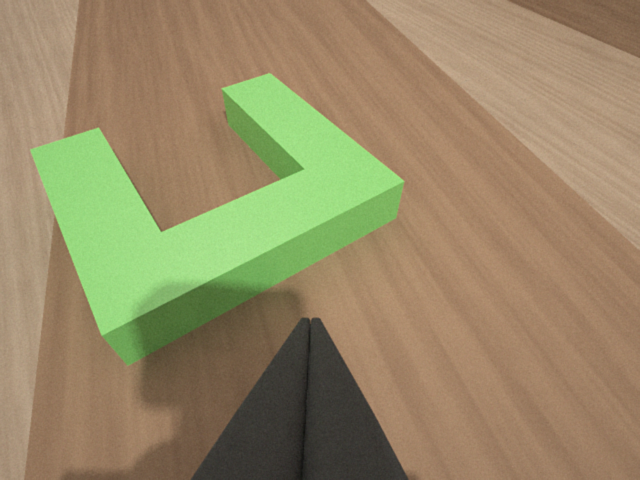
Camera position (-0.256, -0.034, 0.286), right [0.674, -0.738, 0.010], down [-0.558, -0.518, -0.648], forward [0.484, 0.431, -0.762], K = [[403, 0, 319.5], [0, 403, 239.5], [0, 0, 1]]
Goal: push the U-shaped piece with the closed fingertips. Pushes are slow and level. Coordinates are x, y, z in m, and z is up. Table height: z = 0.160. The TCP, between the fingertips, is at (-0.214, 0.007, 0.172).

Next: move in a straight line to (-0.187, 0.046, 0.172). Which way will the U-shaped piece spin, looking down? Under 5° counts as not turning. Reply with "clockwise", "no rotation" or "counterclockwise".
counterclockwise
